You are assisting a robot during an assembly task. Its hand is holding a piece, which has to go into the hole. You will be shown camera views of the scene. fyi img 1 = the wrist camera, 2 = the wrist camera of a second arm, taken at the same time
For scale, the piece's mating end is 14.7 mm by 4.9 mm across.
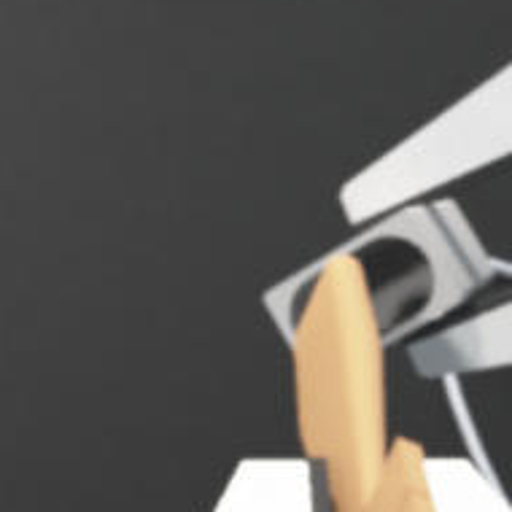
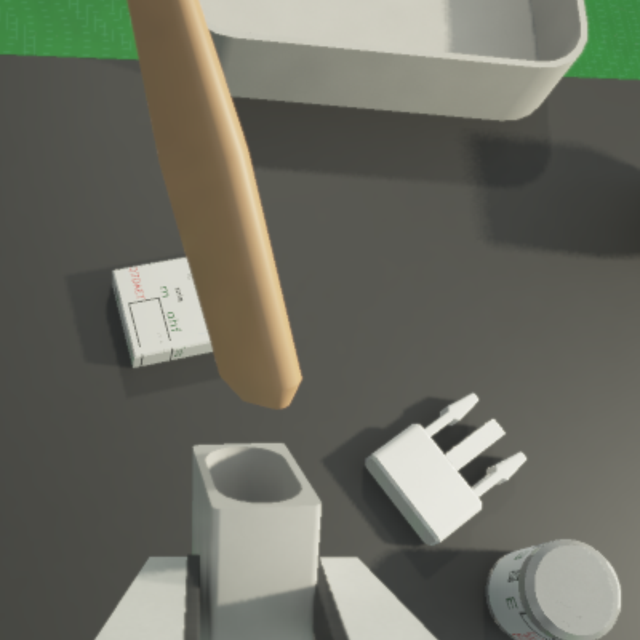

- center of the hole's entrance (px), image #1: (361, 297)
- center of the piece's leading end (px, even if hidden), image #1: (326, 298)
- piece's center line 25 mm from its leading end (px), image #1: (336, 359)
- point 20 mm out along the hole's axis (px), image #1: (328, 313)
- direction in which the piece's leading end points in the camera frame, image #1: [-0.02, -0.21, 0.98]
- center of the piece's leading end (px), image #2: (265, 400)
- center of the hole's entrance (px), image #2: (251, 472)
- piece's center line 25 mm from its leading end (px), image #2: (223, 237)
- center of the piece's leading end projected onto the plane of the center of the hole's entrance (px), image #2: (263, 468)
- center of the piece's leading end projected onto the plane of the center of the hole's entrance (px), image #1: (344, 291)

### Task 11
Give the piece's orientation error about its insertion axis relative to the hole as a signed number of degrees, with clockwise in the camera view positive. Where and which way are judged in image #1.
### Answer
-34°

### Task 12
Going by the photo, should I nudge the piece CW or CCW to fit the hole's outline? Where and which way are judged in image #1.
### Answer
Nudge it 34° CW.

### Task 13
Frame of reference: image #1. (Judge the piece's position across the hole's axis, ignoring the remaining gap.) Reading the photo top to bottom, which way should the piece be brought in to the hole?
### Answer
Toward the bottom

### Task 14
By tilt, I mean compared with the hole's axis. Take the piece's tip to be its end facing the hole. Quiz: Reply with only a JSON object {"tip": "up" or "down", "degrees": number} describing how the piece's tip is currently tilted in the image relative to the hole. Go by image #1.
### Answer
{"tip": "up", "degrees": 10}

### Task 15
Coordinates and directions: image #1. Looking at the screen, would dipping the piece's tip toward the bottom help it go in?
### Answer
Yes

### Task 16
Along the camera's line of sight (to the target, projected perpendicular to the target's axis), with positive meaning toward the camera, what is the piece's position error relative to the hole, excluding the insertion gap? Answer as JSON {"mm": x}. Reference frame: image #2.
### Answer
{"mm": -2}
